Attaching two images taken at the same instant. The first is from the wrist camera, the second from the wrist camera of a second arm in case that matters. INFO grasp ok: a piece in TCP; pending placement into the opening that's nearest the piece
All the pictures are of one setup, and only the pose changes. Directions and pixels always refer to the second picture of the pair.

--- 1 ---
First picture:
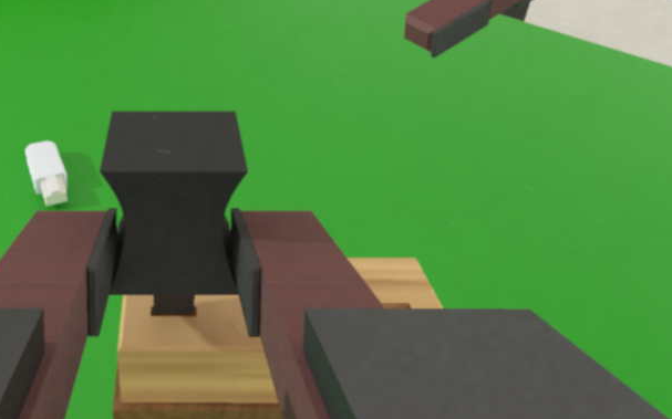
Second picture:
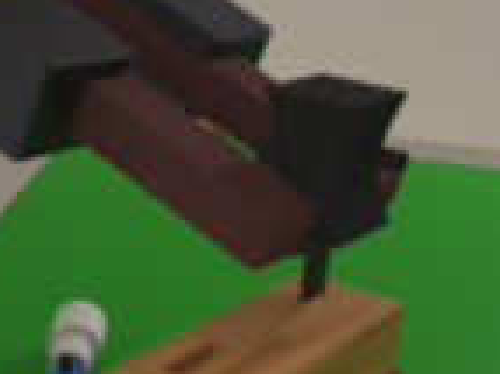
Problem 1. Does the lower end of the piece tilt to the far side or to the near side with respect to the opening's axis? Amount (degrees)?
0 deg
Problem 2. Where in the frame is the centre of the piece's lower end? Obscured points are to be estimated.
[312, 294]
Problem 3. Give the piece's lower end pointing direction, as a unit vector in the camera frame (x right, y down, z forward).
[-0.11, 0.90, 0.42]
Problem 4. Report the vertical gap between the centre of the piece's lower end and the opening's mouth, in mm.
0.1

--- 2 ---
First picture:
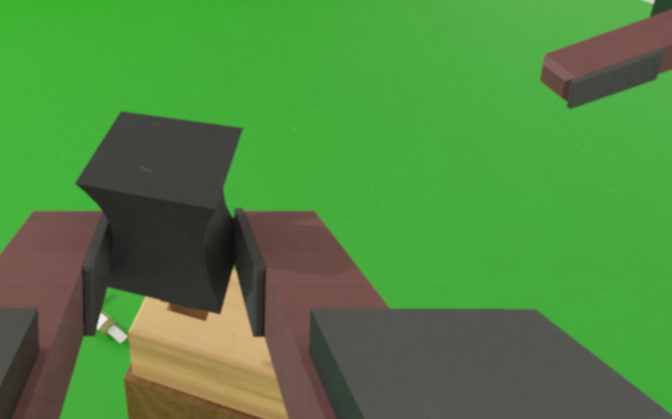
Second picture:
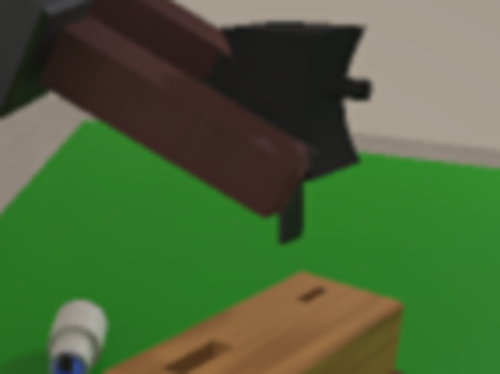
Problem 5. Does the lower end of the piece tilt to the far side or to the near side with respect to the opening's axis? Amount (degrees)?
4 deg to the near side
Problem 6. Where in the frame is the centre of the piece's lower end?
[290, 240]
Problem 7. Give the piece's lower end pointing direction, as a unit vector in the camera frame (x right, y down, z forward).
[-0.03, 0.93, 0.36]
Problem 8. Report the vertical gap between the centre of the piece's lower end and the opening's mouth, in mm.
9.7

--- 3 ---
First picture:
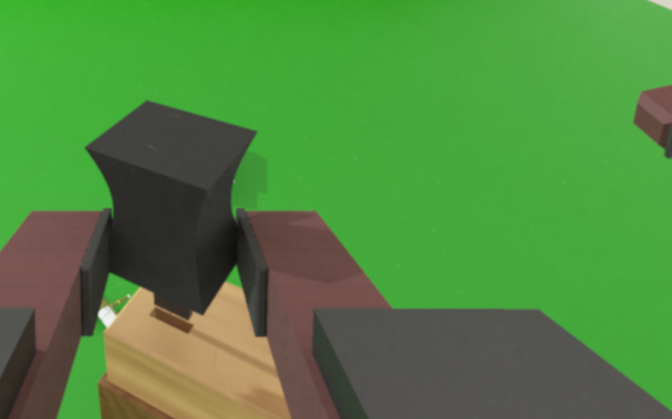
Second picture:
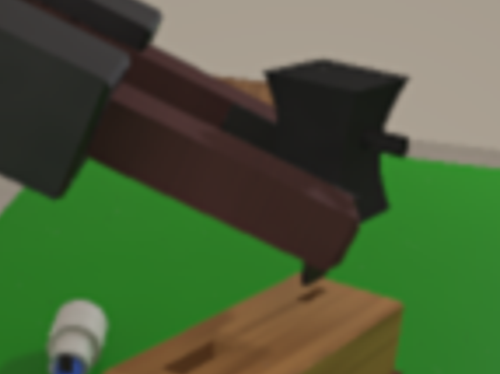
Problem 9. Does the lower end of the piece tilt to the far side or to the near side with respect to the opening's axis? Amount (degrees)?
0 deg
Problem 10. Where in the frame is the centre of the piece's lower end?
[313, 281]
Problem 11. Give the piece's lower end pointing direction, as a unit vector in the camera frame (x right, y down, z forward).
[-0.11, 0.90, 0.42]
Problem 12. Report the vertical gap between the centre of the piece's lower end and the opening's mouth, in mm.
3.0
